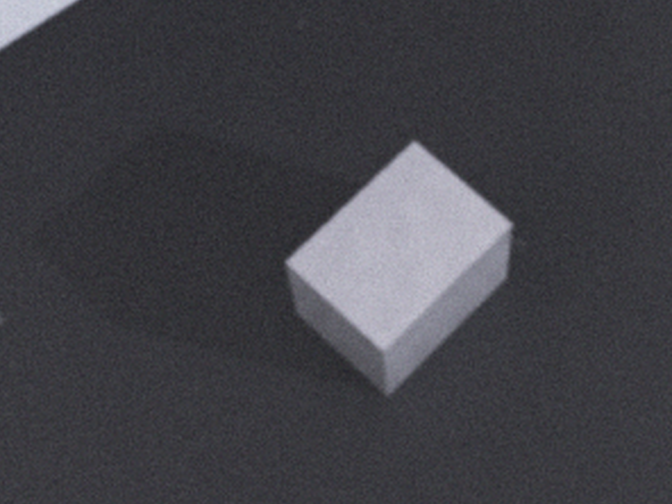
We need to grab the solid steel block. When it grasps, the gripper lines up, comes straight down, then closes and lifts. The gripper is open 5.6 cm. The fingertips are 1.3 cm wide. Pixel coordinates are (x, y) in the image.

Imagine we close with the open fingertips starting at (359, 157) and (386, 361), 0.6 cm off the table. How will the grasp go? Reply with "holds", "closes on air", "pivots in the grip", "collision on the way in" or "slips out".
collision on the way in
